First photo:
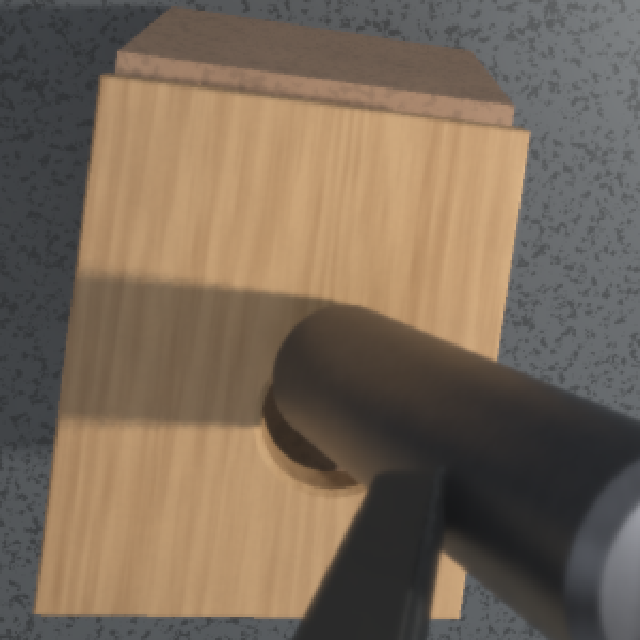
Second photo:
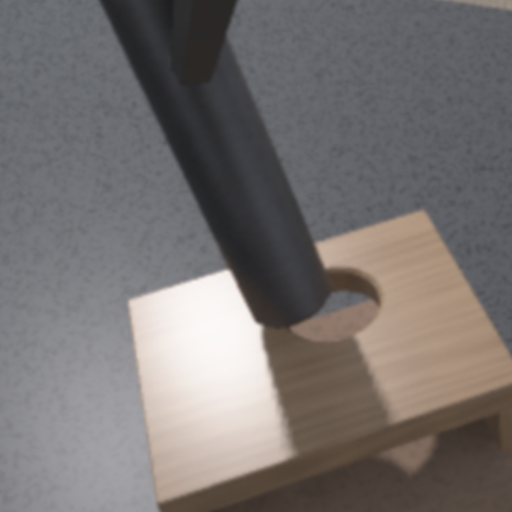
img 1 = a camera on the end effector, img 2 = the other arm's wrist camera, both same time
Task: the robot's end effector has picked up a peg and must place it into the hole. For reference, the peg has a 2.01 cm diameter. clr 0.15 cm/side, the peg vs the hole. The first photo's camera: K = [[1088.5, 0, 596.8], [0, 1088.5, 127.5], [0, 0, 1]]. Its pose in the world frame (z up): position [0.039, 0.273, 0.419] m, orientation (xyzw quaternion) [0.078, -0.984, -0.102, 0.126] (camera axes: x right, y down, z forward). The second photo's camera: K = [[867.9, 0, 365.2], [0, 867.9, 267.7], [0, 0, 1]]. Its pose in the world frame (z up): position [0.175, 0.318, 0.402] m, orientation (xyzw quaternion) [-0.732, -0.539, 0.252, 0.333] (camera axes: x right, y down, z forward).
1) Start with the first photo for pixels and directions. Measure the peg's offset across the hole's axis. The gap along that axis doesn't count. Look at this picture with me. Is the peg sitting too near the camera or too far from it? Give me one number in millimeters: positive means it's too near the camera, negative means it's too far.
+9 mm
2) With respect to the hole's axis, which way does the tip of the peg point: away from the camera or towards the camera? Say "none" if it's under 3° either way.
Away
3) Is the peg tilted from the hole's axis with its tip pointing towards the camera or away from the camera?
Away
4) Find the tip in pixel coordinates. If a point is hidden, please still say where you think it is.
(336, 369)
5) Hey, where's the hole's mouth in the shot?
(339, 418)
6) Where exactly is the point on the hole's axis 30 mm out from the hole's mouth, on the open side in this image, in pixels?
(345, 500)
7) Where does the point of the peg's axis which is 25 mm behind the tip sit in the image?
(397, 406)
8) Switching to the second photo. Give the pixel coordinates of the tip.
(295, 307)
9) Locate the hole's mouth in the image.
(331, 302)
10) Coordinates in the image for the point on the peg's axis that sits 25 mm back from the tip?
(253, 216)
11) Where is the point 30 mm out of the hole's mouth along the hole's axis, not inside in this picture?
(308, 205)
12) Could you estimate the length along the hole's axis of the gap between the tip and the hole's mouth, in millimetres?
4
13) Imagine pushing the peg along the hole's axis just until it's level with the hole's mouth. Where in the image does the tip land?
(298, 318)
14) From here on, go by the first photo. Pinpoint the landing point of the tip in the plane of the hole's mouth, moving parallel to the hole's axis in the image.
(335, 362)
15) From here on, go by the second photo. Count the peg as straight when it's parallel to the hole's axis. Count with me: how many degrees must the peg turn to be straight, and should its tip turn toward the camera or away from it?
15 degrees, away from the camera.
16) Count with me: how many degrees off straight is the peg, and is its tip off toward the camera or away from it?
15 degrees, toward the camera.
